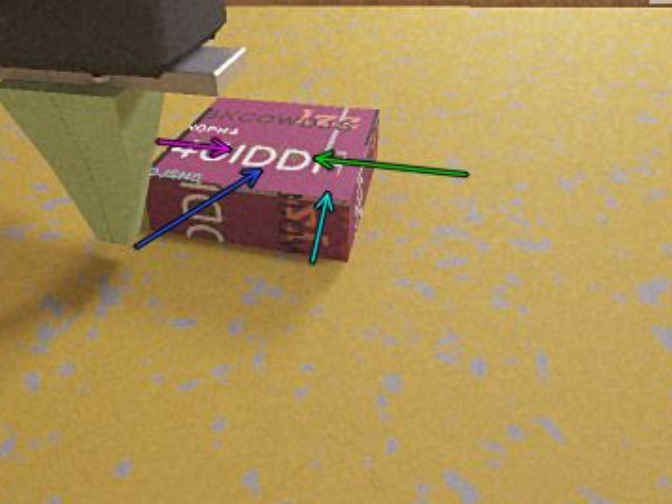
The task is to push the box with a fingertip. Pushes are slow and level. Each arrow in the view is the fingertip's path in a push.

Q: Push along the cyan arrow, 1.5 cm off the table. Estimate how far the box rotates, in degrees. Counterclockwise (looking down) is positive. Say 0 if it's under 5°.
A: 11
